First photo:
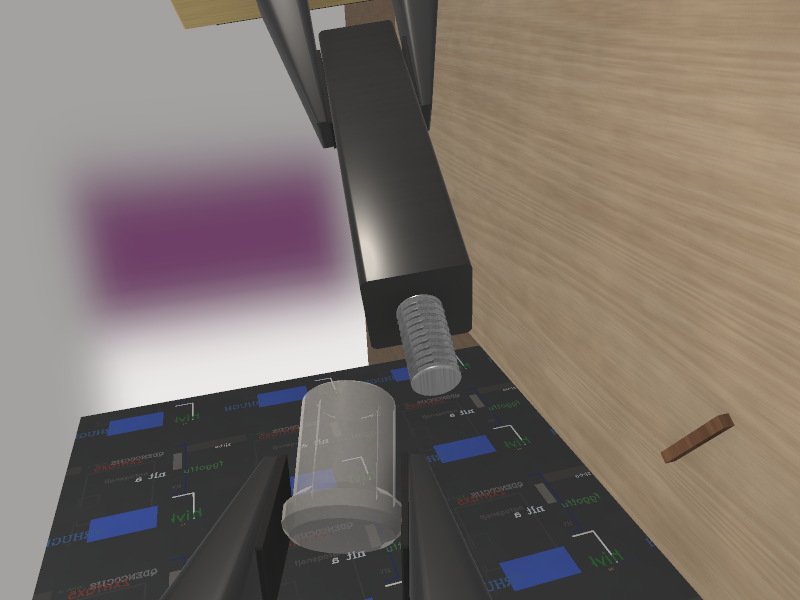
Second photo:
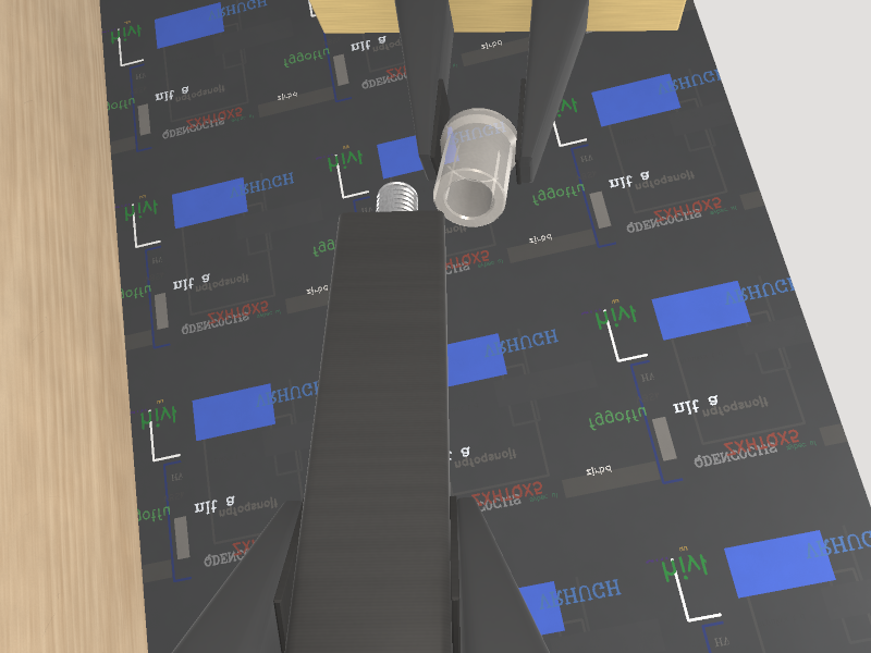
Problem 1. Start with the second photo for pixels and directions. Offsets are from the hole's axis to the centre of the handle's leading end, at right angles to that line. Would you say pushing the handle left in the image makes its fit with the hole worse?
Yes
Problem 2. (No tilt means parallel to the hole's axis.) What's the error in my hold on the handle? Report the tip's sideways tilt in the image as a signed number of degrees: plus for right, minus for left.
-9°
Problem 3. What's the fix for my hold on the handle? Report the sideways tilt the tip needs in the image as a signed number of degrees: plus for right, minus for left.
9°
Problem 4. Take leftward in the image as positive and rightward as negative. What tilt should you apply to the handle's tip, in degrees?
-9°
